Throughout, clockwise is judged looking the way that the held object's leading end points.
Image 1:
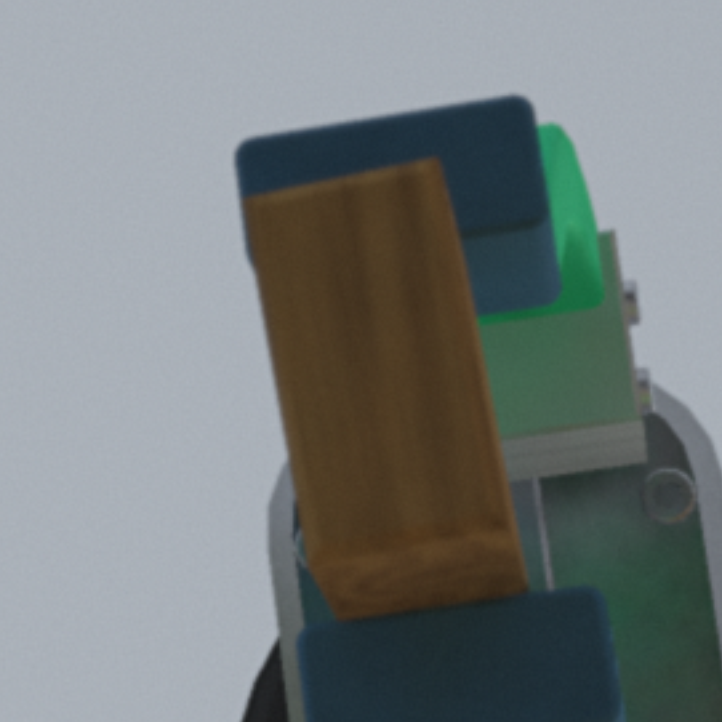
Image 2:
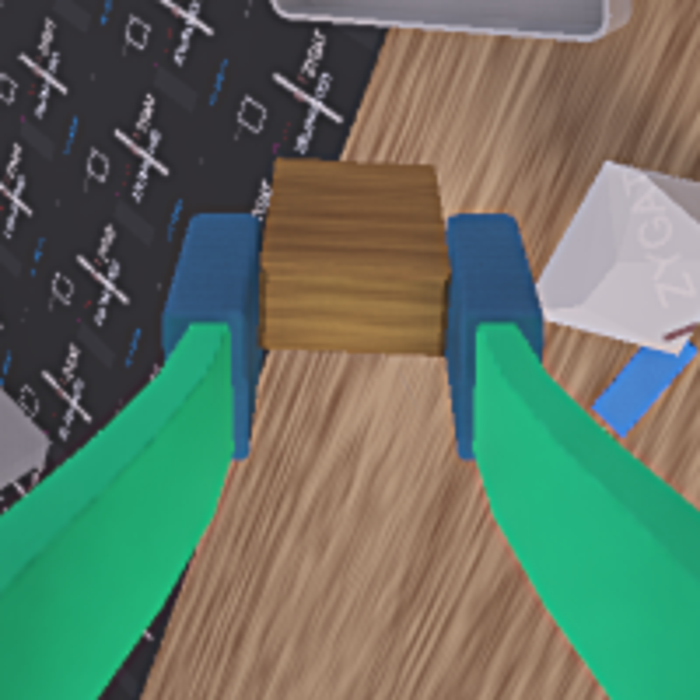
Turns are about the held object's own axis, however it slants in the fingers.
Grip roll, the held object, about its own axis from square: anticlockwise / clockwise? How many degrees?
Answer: Clockwise, 2.9°
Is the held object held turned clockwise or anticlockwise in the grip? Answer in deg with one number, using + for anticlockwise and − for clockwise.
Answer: -2.9
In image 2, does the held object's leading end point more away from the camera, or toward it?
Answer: Away
